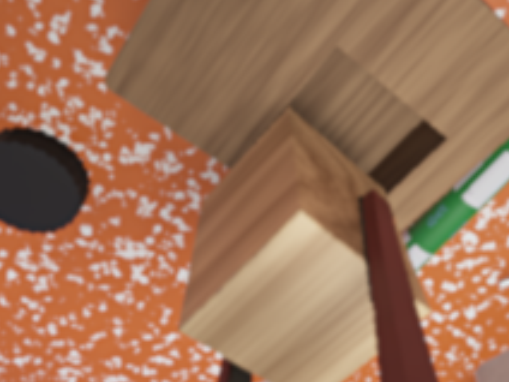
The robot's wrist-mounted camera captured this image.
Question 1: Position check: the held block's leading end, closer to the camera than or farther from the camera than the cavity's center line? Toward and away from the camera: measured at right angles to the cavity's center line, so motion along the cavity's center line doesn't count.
farther
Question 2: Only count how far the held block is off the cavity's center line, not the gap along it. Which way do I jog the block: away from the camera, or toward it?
toward
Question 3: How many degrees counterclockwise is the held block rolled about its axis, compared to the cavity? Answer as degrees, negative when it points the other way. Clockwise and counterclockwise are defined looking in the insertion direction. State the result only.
-4
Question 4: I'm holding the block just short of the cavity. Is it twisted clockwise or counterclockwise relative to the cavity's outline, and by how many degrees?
Clockwise, 4 degrees.
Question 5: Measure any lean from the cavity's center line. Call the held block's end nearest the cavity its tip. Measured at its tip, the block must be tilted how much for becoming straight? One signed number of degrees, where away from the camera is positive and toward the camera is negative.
-5°
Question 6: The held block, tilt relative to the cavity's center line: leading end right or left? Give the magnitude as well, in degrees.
left, 4°
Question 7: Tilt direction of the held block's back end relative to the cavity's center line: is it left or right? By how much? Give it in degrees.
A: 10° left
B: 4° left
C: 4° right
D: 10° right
C
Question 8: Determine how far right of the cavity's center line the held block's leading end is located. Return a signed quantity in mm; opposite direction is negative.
-18
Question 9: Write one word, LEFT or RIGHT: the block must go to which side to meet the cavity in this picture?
RIGHT
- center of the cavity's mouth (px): (344, 148)
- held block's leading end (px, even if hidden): (293, 195)
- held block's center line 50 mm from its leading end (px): (301, 278)
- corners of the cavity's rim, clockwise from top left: (336, 45), (448, 138), (350, 229), (243, 157)
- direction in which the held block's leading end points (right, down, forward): [-0.07, -0.55, 0.83]
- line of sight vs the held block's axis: 28°
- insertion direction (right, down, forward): [0.00, -0.62, 0.78]
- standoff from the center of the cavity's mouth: 6 mm
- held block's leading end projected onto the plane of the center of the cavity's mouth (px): (294, 185)
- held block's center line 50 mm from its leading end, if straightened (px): (288, 291)
